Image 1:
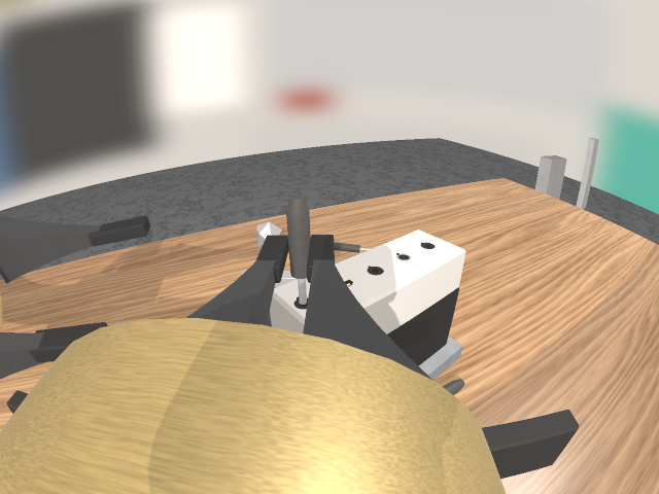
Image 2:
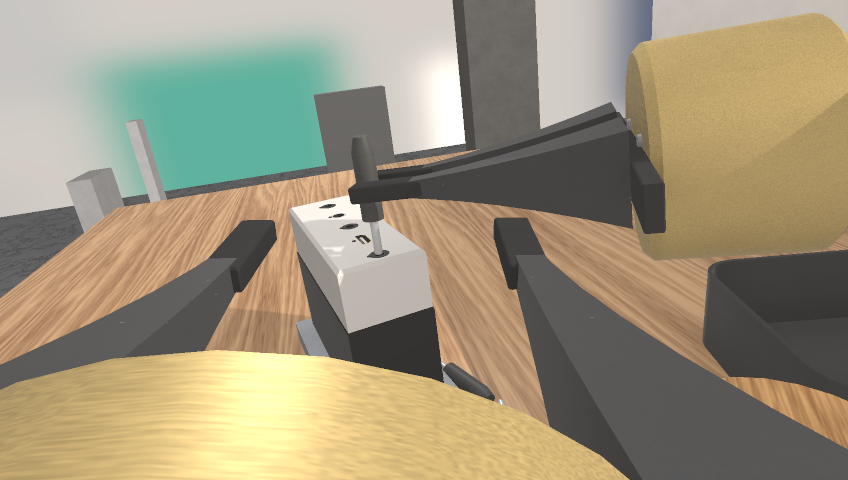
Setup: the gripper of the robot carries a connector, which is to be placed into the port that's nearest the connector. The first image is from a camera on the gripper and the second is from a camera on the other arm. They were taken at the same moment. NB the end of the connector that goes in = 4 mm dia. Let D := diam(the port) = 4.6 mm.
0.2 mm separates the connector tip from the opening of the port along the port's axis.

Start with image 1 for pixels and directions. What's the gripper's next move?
It's lined up and straight, so push it straight in.
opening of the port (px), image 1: [303, 303]
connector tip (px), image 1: [303, 303]
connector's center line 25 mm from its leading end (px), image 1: [300, 260]
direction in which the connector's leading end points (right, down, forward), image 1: [0.01, 0.89, 0.46]
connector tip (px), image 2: [378, 253]
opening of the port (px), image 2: [379, 254]
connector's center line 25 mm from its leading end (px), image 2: [371, 204]
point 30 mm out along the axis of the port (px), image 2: [369, 194]
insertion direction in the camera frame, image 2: [0.12, 0.93, 0.35]
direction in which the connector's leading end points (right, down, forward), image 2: [0.11, 0.93, 0.35]
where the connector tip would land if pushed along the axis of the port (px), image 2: [379, 254]
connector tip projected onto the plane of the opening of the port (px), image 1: [303, 303]
